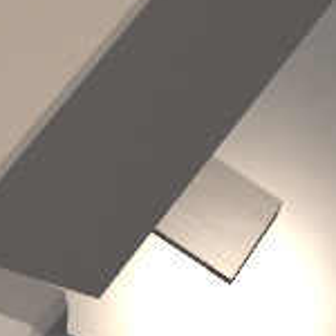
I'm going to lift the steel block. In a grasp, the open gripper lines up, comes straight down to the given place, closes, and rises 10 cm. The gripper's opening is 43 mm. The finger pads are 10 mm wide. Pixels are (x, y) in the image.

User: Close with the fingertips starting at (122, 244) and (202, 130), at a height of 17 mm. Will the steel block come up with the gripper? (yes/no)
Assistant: yes
